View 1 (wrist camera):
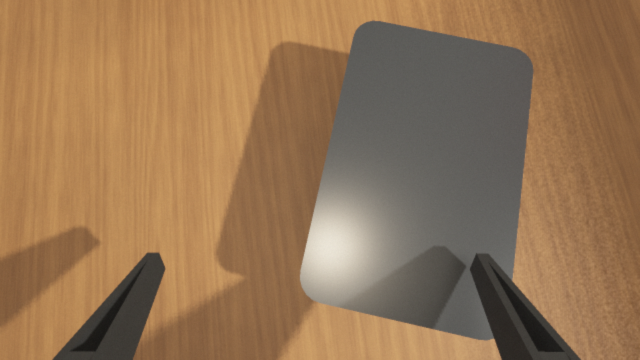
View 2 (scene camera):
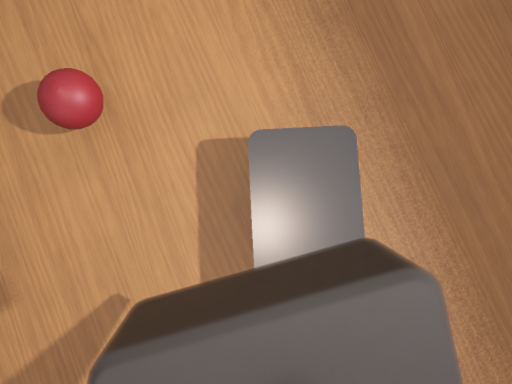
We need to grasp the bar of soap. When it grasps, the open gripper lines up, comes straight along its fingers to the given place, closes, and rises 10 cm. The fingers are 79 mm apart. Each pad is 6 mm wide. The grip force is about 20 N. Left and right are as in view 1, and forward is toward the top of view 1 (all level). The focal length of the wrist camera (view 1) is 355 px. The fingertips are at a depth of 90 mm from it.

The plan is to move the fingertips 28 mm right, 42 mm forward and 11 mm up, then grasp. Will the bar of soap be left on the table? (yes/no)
yes
